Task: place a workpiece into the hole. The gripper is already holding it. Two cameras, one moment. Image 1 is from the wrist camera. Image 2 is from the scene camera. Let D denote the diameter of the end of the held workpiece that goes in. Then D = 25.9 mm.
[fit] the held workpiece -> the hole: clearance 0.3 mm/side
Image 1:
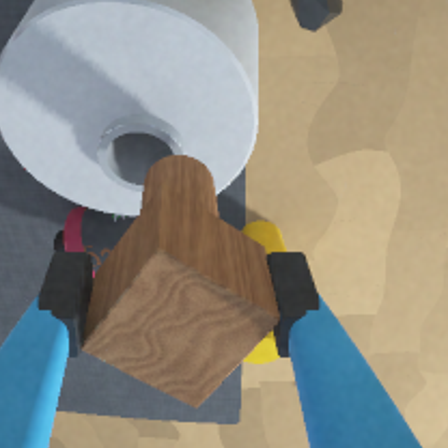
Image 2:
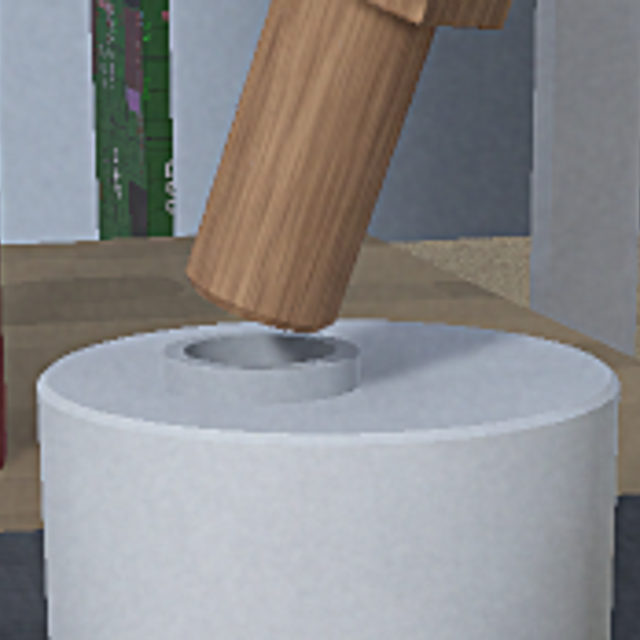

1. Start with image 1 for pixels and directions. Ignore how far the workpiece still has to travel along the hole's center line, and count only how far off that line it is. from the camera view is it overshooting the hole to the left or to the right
to the right

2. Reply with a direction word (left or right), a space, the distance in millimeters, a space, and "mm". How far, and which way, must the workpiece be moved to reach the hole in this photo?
left 16 mm

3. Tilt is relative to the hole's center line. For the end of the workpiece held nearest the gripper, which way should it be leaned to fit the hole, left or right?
left

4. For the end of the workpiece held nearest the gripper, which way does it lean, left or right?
right

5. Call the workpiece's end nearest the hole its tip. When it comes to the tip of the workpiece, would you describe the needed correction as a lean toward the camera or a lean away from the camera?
Toward
